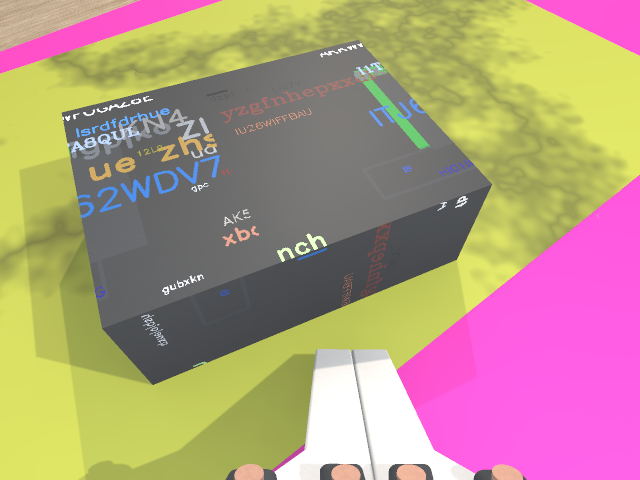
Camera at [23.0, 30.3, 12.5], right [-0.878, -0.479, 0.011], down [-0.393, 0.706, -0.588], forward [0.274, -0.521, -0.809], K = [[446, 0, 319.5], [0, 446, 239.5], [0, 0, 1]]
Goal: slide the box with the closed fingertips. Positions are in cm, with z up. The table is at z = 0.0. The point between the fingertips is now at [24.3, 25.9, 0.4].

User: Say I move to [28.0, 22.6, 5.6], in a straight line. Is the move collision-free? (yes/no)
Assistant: no
